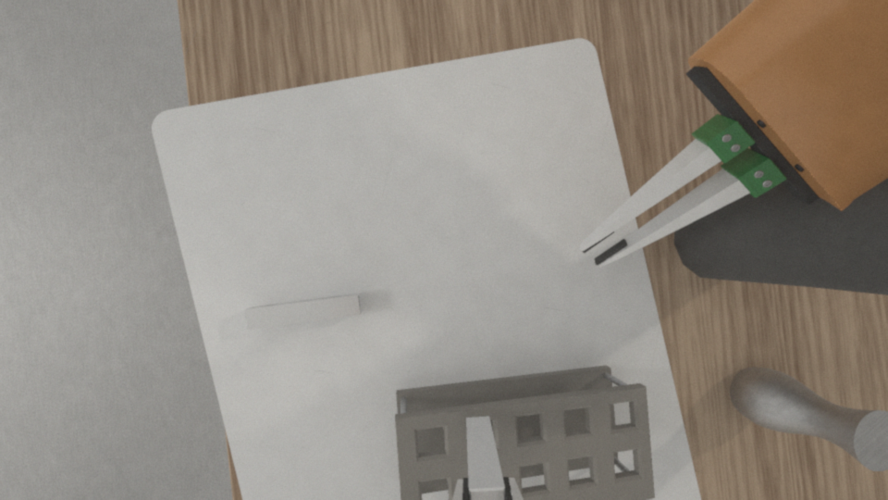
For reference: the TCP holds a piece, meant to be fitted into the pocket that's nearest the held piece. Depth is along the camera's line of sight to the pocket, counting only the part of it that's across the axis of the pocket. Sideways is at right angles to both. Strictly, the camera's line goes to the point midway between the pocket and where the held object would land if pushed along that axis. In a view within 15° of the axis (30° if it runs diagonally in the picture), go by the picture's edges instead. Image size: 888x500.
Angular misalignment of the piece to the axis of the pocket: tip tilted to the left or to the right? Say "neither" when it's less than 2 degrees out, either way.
Right
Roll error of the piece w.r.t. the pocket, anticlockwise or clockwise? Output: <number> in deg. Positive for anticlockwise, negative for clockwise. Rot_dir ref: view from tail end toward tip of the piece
0
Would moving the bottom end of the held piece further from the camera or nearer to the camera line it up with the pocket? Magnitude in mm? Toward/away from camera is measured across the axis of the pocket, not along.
Further, 12.0 mm
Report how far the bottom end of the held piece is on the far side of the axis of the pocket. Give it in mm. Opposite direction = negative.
-12.0
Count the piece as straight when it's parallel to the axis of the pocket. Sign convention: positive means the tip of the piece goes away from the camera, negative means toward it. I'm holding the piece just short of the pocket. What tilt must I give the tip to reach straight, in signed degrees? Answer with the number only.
-9
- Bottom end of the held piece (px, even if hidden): (478, 428)
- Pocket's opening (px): (482, 436)
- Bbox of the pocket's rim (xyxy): [468, 421, 496, 451]
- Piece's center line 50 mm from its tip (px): (483, 468)
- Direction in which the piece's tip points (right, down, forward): [0.05, 0.11, 0.99]
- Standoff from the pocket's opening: 11.2 mm
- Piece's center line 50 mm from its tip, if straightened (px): (500, 477)
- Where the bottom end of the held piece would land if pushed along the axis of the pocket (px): (475, 420)
